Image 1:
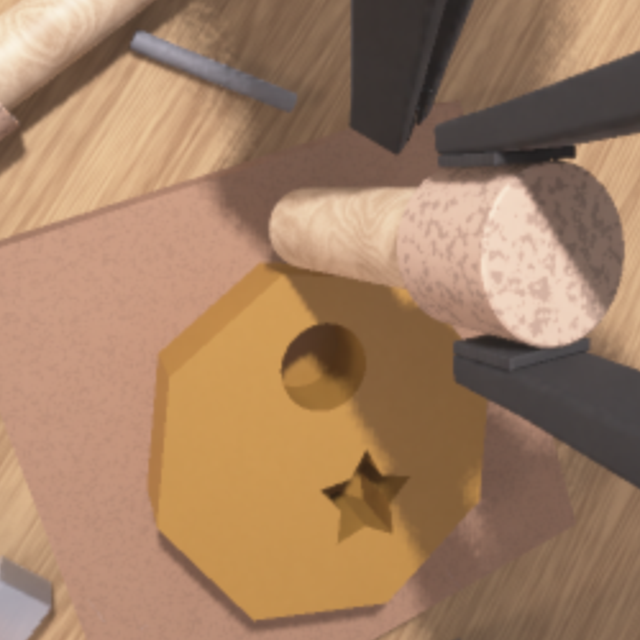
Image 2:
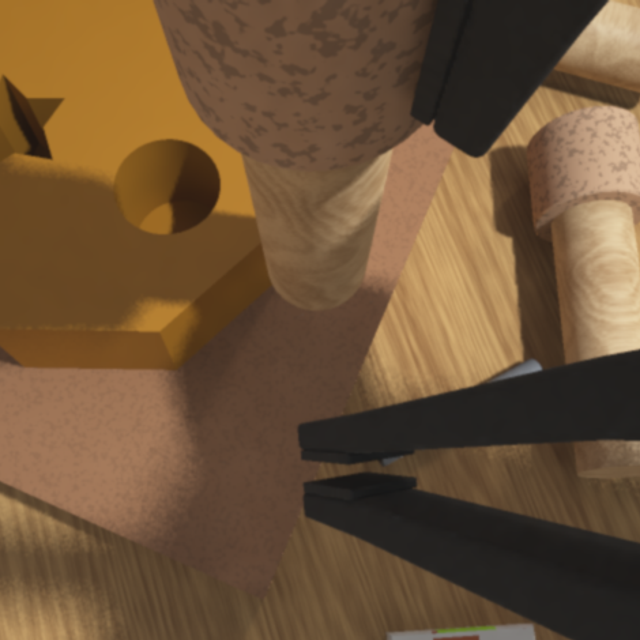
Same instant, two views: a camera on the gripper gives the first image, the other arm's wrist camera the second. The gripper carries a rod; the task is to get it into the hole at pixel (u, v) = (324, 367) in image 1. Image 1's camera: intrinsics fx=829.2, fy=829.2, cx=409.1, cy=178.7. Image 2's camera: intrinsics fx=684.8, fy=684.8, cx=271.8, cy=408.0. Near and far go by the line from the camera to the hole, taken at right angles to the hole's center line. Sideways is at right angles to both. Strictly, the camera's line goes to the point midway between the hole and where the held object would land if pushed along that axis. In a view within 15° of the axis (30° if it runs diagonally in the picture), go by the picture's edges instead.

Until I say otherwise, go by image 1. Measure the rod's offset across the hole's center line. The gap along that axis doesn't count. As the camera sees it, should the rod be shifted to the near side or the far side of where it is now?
the far side
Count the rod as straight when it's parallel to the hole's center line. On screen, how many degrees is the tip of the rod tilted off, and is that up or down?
6°, down
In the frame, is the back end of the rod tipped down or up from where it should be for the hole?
up
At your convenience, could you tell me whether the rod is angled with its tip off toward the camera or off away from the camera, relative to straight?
Toward
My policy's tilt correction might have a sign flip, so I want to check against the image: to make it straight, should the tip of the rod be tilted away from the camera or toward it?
The tip should be tilted away from the camera.
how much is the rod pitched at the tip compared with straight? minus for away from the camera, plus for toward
+6°
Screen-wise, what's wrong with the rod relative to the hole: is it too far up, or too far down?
It's too far up on the screen.
